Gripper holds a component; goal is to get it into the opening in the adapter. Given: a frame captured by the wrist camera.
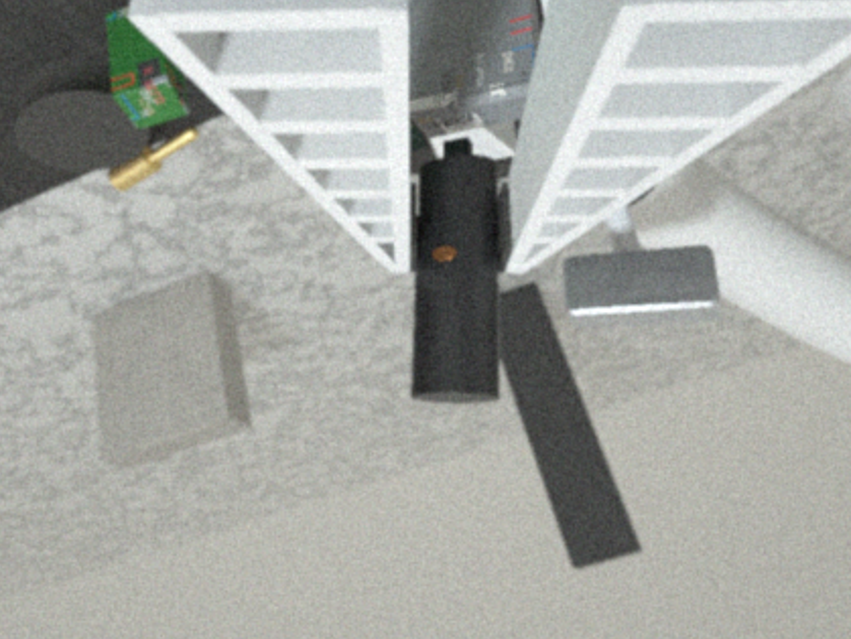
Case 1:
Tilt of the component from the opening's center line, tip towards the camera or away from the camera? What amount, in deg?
towards, 1.0°
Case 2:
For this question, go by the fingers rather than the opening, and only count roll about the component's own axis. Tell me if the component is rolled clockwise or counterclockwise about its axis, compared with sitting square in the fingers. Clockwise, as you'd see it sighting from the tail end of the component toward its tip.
counterclockwise
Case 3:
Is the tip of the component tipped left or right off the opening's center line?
right
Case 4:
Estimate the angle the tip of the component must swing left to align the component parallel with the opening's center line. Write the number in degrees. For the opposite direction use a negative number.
2.3
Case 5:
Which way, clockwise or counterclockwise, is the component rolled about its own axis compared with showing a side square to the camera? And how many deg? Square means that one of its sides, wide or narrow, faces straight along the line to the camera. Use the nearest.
Hard to tell from this view: somewhere between 19.0° counterclockwise and 52.0° counterclockwise. A closer look or another angle would help.
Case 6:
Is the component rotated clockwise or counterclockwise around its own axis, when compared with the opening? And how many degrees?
Hard to tell from this view: somewhere between 1.0° clockwise and 32.0° counterclockwise. I'd look again from closer, or from another side.
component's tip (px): (457, 140)
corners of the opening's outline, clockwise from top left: (439, 120), (470, 113), (475, 120), (444, 126)
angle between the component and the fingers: 91.2°
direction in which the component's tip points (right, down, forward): [0.07, -0.92, 0.39]
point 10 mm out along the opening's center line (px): (458, 153)
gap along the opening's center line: 6 mm
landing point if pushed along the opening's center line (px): (457, 120)
